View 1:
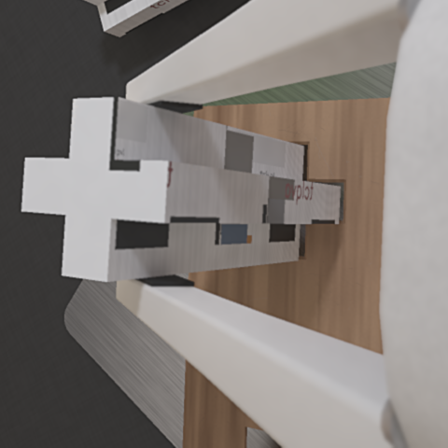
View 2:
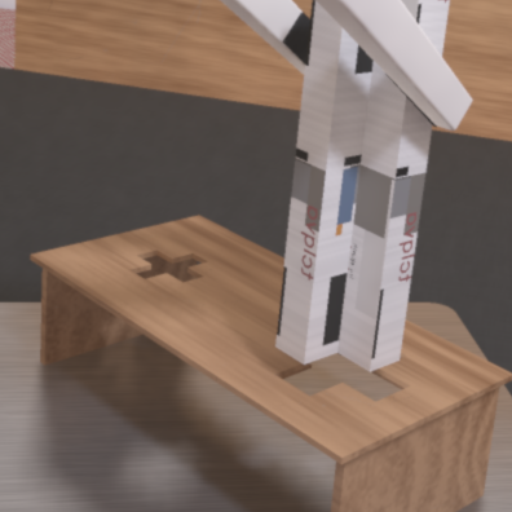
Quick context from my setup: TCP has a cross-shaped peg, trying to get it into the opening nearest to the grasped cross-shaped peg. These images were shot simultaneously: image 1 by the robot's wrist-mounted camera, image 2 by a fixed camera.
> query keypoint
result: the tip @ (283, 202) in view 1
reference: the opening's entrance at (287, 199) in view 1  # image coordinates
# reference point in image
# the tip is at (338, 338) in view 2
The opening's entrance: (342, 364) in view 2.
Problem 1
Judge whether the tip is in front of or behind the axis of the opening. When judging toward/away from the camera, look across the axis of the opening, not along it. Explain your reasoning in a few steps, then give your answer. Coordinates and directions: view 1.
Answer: View 1: tip at (283, 202), opening at (287, 199)
View 2: tip at (338, 338), opening at (342, 364)
Let g be the gap along the axis, d the offset away from view 1's camera, and s the offset downward in view 1
s ≈ 0.9 mm
In view 1 it looks 1.2 mm out along the axis: 0.37 g + 0.93 d = 1.2
In view 2 it looks 7.2 mm out along the axis: 0.88 g + 0.35 d + 0.32 s = 7.2
Solving: g = 8.7 mm, d = -2.2 mm
Final answer: In front

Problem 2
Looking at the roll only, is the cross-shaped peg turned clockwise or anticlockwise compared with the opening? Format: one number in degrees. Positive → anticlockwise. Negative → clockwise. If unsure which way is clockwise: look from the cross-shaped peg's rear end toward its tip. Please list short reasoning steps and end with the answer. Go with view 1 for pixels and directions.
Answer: Across its tip, its midline runs from (281, 258) to (286, 145)
Matched to the opening, that would run from (282, 258) to (285, 145)
So it's rolled about 1° clockwise
Final answer: -1

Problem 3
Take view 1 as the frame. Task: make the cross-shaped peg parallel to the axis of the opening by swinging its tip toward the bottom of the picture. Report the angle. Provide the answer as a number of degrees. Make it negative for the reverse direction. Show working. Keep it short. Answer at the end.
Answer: Tip at (283, 202)
50 mm back along its center line: (212, 196)
If it were straight, that would be at (214, 199)
The difference has a component of 2.2 px toward the top of the picture
At about 3.67 px/mm, that's 2.2 / 3.67 = 0.6 mm
Its rear end leans asin(0.6 / 50) = 1° that way, so its tip points toward the bottom of the picture
Final answer: -1

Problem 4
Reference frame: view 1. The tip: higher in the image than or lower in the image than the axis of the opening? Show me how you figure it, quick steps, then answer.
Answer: Tip at (283, 202), opening at (287, 199)
Gap along the axis ≈ 8.6 mm
Pushed straight in, it lands at (293, 202)
Its miss has a component of 2.6 px toward the bottom of the picture
Scale that way ≈ 2.91 px/mm
Offset = 2.6 / 2.91 = 0.9 mm
Final answer: Lower

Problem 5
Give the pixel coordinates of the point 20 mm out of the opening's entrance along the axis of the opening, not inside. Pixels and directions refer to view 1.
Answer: (264, 198)

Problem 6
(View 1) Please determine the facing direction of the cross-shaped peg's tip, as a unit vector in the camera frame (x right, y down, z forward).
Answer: [0.55, 0.07, 0.83]

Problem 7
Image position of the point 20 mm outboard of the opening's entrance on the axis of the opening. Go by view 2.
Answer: (349, 302)

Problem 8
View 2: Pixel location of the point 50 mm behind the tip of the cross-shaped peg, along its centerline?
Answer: (358, 175)

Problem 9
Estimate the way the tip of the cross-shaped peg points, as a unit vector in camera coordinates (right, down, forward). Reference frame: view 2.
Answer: [-0.11, 0.96, 0.26]

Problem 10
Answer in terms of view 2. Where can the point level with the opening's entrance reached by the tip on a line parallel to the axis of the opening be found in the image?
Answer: (335, 365)
